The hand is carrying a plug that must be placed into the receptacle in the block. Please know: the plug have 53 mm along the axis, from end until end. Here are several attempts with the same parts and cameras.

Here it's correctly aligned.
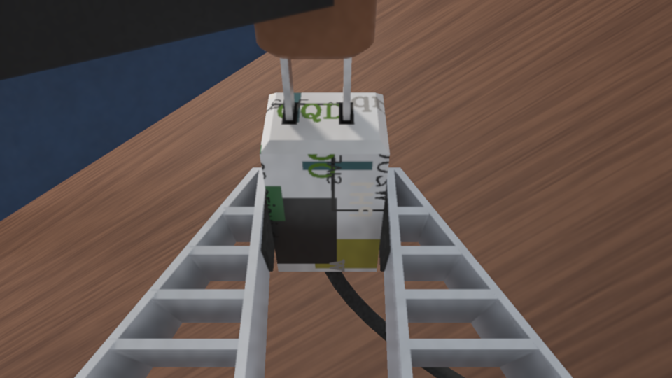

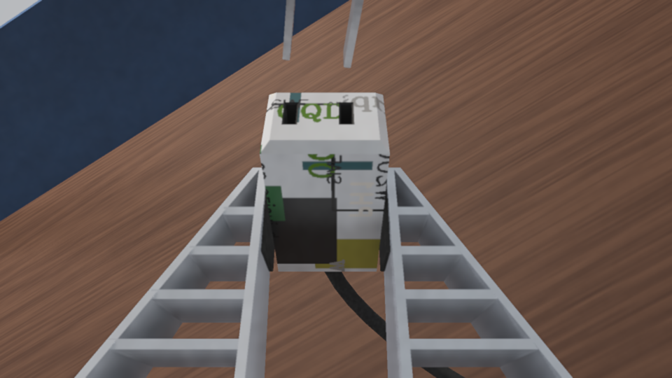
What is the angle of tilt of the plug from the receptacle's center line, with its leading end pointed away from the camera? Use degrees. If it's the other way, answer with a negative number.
1
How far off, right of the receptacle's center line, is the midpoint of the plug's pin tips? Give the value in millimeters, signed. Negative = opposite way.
0
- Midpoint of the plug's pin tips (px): [317, 56]
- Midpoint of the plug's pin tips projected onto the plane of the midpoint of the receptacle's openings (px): [318, 105]
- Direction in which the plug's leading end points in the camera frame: [-0.14, 0.67, 0.73]

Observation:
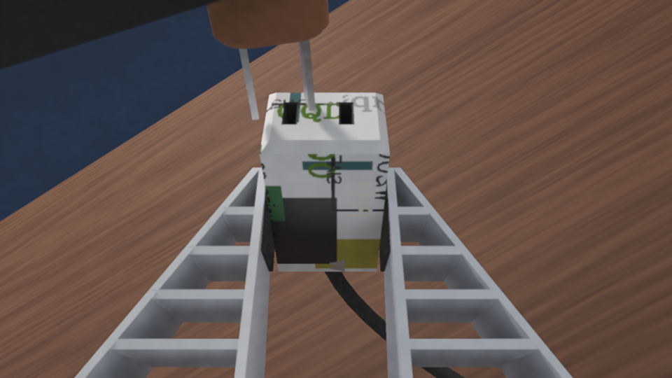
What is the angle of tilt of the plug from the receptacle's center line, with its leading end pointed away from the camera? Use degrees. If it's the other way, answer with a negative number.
-7
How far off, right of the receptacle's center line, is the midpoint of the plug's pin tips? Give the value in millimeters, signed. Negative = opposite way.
-8
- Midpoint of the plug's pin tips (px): [282, 109]
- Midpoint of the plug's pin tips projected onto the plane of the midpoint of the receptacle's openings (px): [282, 111]
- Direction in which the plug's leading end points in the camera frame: [0.05, 0.77, 0.64]

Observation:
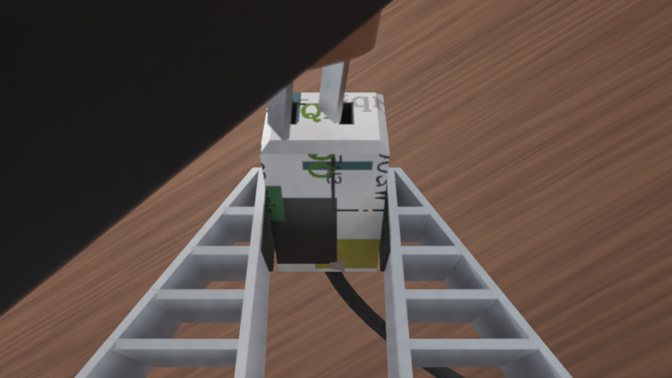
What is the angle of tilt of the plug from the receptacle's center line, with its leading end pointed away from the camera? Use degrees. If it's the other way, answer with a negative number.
-2
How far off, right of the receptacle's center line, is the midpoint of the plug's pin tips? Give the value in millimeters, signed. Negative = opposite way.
-3
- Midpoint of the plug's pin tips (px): [304, 124]
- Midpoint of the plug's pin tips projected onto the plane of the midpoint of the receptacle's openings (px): [304, 136]
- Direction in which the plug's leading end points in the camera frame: [-0.13, 0.71, 0.69]
